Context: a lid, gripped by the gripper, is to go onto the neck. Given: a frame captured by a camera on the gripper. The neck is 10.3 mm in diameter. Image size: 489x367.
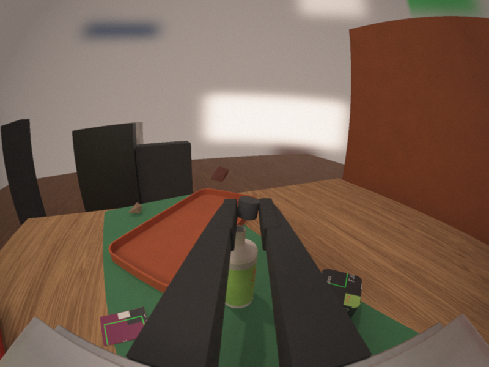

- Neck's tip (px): (238, 228)
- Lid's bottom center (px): (246, 215)
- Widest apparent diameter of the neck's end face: 14 px
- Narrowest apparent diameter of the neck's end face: 7 px
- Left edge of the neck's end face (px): (231, 228)
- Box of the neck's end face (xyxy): [231, 225, 245, 232]
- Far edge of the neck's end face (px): (238, 225)
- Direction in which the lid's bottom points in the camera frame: [-0.17, 0.96, 0.24]
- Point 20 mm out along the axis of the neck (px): (239, 204)
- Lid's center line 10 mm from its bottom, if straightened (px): (247, 203)
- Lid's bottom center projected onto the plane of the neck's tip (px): (246, 228)
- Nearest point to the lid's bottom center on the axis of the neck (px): (239, 216)

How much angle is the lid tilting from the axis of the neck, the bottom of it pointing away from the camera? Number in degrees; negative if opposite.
-4.3

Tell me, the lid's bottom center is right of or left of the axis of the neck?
Right
